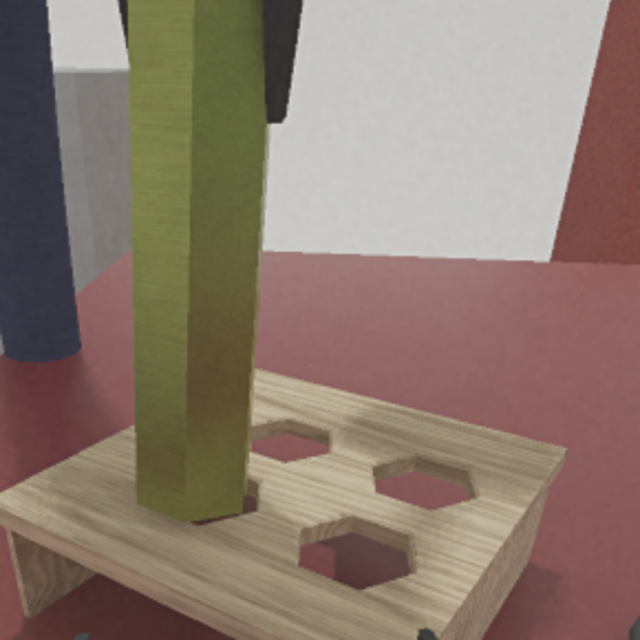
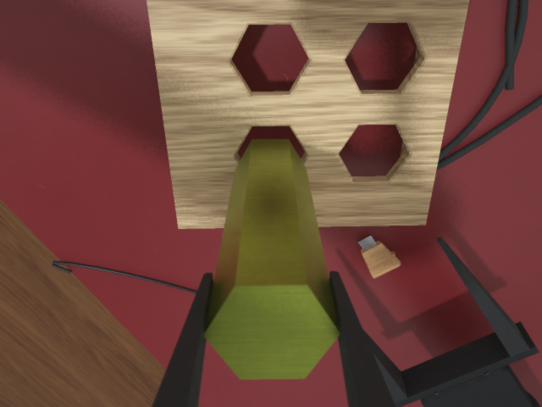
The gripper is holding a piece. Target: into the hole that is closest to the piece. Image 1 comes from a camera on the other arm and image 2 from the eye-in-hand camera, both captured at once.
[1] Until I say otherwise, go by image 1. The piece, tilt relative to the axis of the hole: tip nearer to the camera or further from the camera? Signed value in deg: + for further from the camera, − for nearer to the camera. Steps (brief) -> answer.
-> If it were straight, the piece would be seen about 59° from end-on
It's seen about 64° from end-on
Its tail end leans 64 - 59 = 5° further from the camera, so its tip points nearer to the camera
Final answer: -5

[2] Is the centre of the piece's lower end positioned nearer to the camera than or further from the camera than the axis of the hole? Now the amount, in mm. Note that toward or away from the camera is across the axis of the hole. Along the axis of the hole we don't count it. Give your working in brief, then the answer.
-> Image 1: tip at (193, 495), hole at (207, 492)
Image 2: tip at (270, 168), hole at (271, 156)
Let g be the gap along the axis, d the offset away from image 1's camera, and s the offset to the right in image 1
s ≈ -4.4 mm
In image 1 it looks -0.8 mm out along the axis: 0.86 g + 0.51 d + 0.01 s = -0.8
In image 2 it looks 6.7 mm out along the axis: 0.42 g - 0.71 d - 0.57 s = 6.7
Solving: g = 1.9 mm, d = -4.8 mm
Final answer: 4.8 mm nearer

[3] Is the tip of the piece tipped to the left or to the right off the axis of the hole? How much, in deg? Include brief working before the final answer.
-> Tip at (193, 495)
50 mm back along its center line: (197, 340)
If it were straight, that would be at (187, 343)
The difference has a component of 10.6 px to the right
At about 3.49 px/mm, that's 10.6 / 3.49 = 3.0 mm
Its tail end leans asin(3.0 / 50) = 3° that way, so its tip points to the left
Final answer: 3 degrees left

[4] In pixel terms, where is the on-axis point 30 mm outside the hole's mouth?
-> (204, 408)

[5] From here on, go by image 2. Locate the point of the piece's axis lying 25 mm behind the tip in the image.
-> (270, 187)

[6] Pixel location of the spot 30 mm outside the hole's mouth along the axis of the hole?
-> (271, 183)

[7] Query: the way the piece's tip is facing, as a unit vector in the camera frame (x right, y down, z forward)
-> [0.00, -0.42, 0.91]

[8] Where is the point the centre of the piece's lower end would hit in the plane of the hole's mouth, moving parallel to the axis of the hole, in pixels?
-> (270, 167)

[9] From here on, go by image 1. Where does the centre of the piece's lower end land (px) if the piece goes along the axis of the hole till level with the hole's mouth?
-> (193, 500)

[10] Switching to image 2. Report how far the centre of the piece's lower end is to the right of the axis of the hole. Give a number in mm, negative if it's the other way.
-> -0.5

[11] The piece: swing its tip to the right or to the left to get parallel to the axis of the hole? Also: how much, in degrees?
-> 0 degrees
